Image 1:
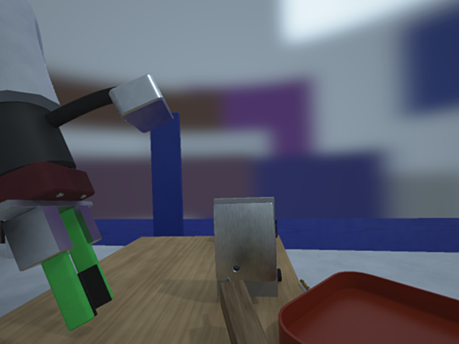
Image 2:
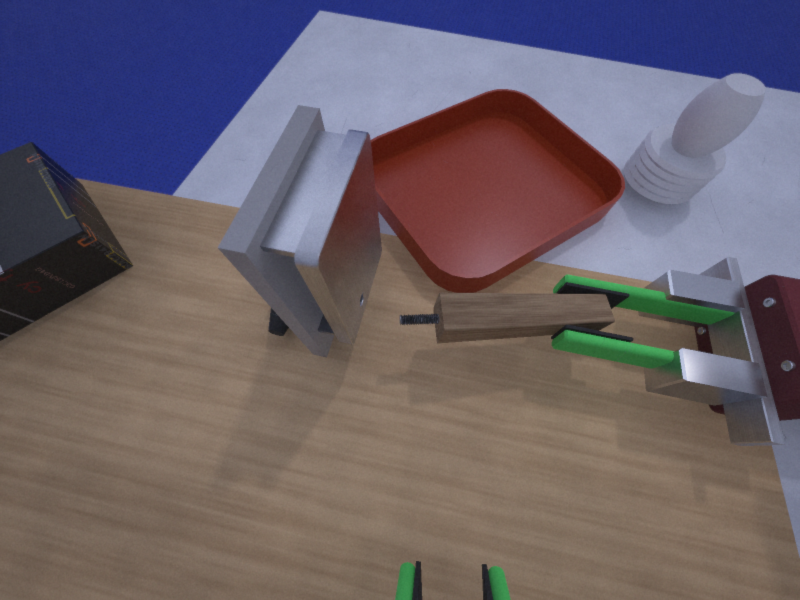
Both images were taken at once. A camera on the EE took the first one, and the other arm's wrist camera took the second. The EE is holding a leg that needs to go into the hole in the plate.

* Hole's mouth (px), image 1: (236, 268)
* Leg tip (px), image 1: (228, 280)
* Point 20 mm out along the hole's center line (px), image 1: (234, 276)
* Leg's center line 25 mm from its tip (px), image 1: (233, 295)
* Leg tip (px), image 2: (399, 320)
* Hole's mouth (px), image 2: (361, 299)
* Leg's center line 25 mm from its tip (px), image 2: (445, 318)
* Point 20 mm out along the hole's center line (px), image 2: (397, 306)
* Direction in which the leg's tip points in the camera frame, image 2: [-0.99, 0.03, -0.11]
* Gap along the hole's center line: 22.7 mm
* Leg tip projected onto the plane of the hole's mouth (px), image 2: (359, 311)
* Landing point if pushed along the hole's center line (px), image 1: (230, 270)

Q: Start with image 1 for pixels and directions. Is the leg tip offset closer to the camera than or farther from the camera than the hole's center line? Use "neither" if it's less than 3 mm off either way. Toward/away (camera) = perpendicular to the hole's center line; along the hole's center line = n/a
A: Farther

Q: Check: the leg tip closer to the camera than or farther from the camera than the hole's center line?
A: Farther

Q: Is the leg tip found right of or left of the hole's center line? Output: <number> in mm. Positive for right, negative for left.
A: -5.8

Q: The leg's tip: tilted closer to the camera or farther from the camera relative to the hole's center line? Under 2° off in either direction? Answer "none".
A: none
